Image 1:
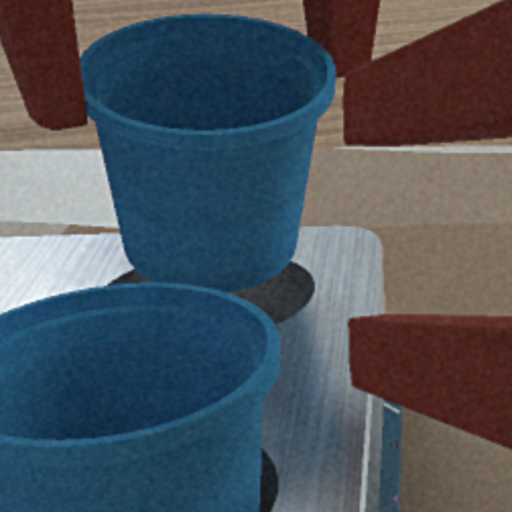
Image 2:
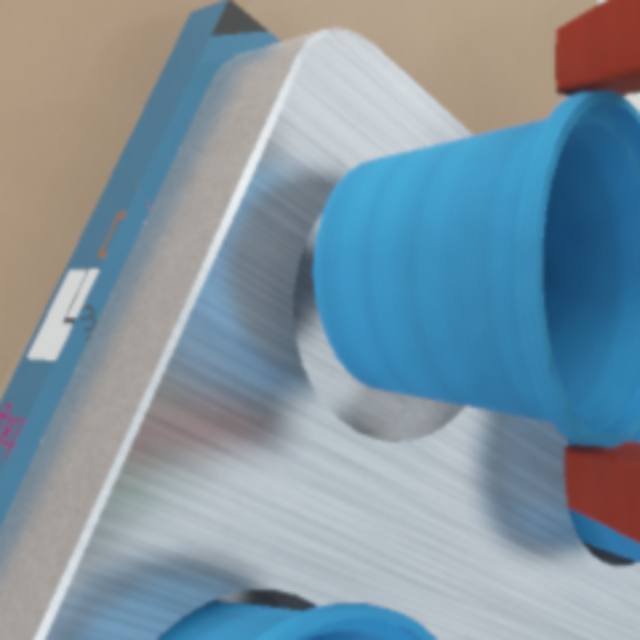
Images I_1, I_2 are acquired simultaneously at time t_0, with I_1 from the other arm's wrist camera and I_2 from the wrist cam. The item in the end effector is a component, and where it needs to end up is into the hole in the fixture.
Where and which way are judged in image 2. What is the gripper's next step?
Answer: Swing the component's back end 14° closer to the camera, pivoting on its leading end. Move the component 3 mm down in the image and 6 mm farther from the camera. Then push it straight in.
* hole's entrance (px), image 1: (204, 293)
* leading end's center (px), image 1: (210, 241)
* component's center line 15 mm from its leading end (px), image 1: (207, 142)
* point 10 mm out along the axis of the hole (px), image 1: (196, 221)
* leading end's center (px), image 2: (388, 275)
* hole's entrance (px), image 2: (405, 308)
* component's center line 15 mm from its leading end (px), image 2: (519, 273)
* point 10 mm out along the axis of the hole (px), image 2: (470, 308)
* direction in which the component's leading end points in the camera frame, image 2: [-0.88, -0.03, 0.48]
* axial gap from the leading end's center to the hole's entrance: 4 mm
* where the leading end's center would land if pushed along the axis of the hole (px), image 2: (360, 276)
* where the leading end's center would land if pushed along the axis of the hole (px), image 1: (214, 271)
